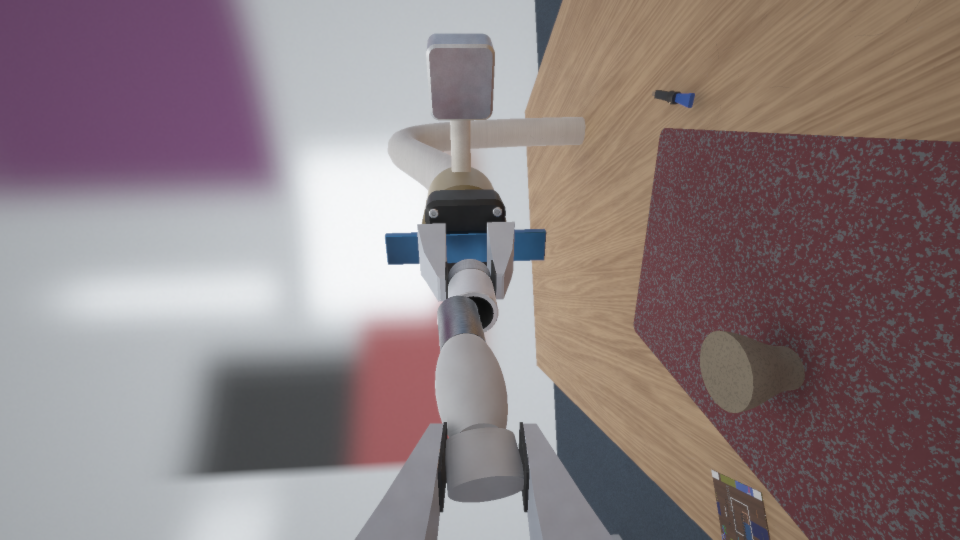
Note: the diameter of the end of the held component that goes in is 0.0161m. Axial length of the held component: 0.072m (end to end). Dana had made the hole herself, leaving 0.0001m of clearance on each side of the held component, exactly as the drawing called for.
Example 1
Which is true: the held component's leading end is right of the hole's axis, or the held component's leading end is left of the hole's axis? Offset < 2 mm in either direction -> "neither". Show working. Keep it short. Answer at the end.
Leading end at (457, 312), hole at (473, 314)
Gap along the axis ≈ 1.1 mm
Pushed straight in, it lands at (457, 310)
Its miss has a component of 15.7 px left
Scale that way ≈ 2.52 px/mm
Offset = 15.7 / 2.52 = 6.2 mm
=> left
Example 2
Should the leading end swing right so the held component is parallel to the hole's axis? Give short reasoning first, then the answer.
Leading end at (457, 312)
50 mm back along its center line: (474, 413)
If it were straight, that would be at (460, 404)
The difference has a component of 13.5 px right
At about 3.58 px/mm, that's 13.5 / 3.58 = 3.8 mm
Its tail end leans asin(3.8 / 50) = 4° that way, so its leading end points left
=> yes
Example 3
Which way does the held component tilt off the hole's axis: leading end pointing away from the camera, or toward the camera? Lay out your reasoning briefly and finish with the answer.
Leading end at (457, 312)
50 mm back along its center line: (474, 413)
If it were straight, that would be at (460, 404)
The difference has a component of 11.1 px away from the camera
At about 2.73 px/mm, that's 11.1 / 2.73 = 4.1 mm
Its tail end leans asin(4.1 / 50) = 5° that way, so its leading end points toward the camera
=> toward
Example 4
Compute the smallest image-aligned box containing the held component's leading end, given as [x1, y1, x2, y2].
[437, 295, 476, 327]
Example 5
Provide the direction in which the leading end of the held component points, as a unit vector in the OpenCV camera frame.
[-0.15, -0.48, 0.86]
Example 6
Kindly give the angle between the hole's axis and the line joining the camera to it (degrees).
31°
